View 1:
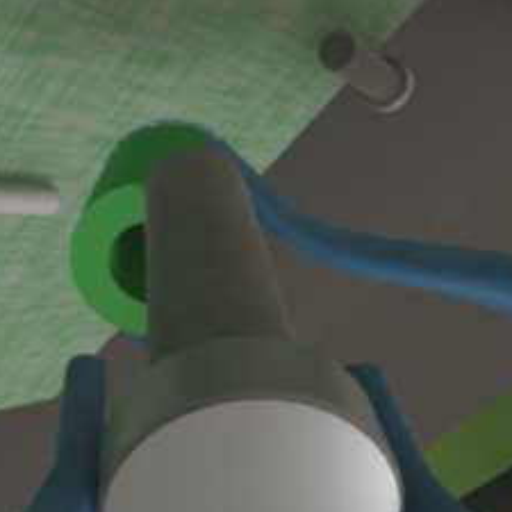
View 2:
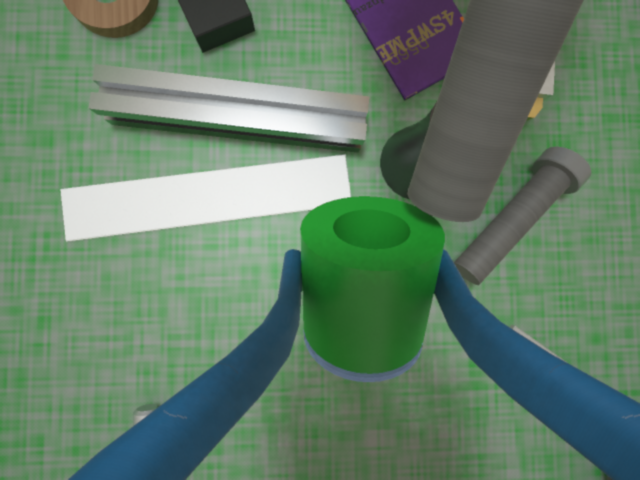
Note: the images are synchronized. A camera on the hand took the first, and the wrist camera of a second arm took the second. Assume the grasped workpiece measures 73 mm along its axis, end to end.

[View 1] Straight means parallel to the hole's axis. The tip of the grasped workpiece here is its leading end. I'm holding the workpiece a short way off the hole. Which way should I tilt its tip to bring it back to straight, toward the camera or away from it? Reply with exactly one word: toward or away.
toward

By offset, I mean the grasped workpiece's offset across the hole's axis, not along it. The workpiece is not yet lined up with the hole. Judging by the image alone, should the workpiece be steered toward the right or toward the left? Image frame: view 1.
Toward the left

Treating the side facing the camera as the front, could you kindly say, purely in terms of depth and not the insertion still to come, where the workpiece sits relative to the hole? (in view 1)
In front of it

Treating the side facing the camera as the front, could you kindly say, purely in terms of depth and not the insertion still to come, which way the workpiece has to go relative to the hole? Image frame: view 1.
Toward the back

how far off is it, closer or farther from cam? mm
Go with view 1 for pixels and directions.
closer, 15.2 mm

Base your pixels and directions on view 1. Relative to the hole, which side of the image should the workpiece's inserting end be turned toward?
Right
